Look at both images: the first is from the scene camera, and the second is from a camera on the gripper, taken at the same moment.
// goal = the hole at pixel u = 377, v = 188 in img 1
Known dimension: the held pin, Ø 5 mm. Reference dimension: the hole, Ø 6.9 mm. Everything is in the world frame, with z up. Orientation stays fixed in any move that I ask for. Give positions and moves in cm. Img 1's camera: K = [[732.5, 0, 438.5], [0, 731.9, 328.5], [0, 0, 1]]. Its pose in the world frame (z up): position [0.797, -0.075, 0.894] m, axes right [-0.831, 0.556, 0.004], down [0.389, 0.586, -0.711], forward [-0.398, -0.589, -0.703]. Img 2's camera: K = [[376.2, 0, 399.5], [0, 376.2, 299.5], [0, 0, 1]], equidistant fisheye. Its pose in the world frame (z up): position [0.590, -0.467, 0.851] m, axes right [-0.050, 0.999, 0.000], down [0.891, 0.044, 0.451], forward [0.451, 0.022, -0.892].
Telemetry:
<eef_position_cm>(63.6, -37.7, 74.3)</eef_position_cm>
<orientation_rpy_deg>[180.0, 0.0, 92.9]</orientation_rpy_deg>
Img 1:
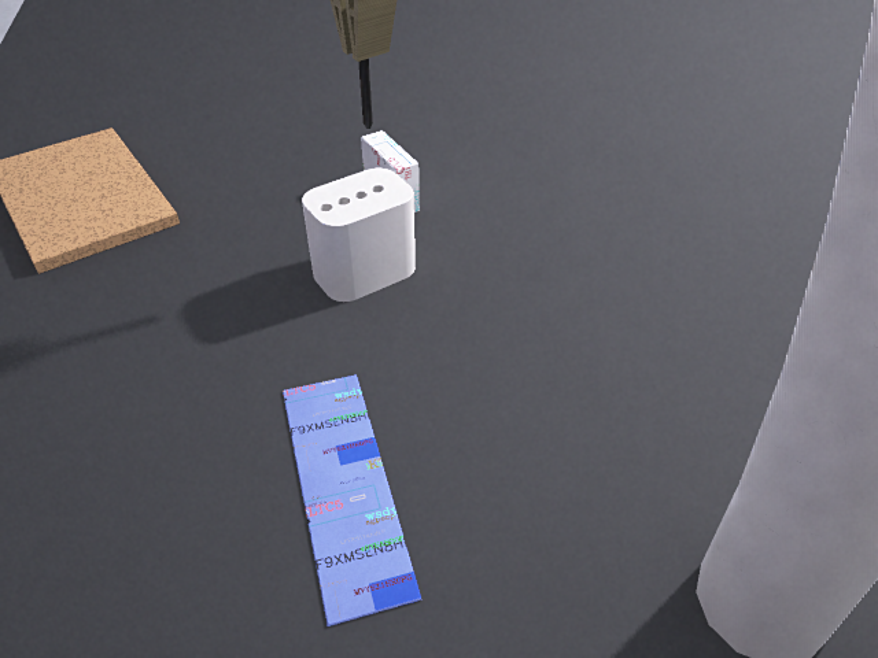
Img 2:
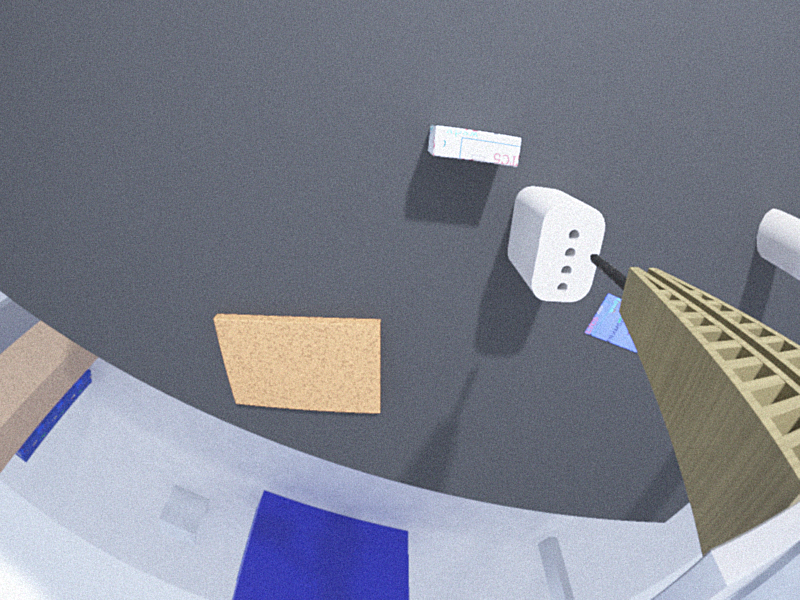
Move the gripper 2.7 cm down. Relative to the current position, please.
(0.0, 0.0, -2.7)
